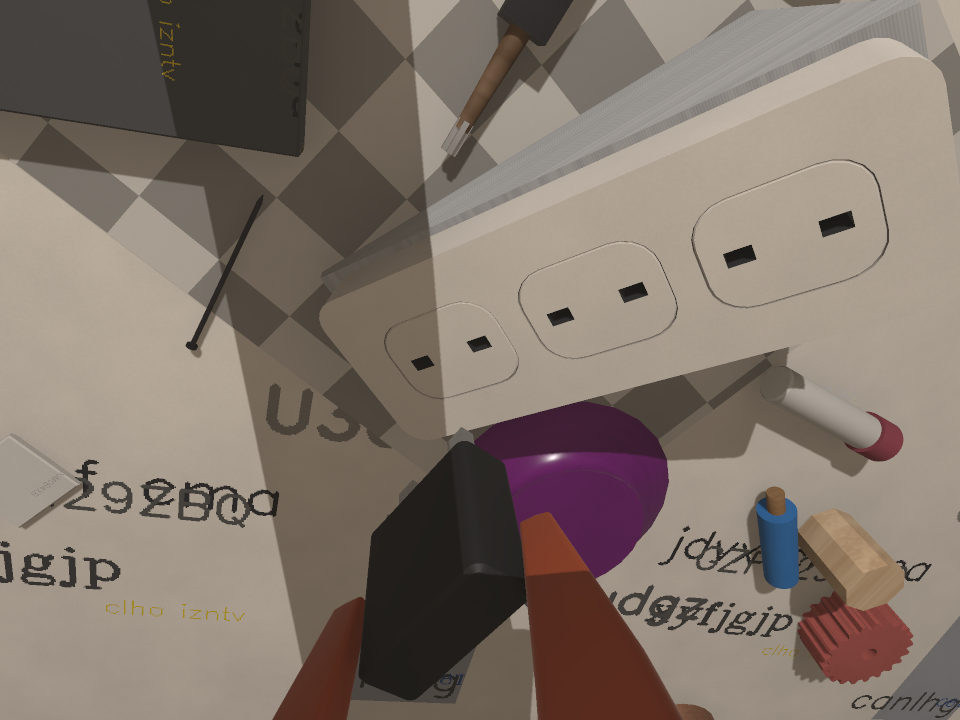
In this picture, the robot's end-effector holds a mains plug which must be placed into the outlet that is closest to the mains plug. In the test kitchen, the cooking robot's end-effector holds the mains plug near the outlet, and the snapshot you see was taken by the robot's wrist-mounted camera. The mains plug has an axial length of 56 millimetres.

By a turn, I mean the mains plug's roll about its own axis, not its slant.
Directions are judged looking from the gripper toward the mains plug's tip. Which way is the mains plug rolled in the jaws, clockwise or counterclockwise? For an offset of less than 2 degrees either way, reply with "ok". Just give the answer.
counterclockwise
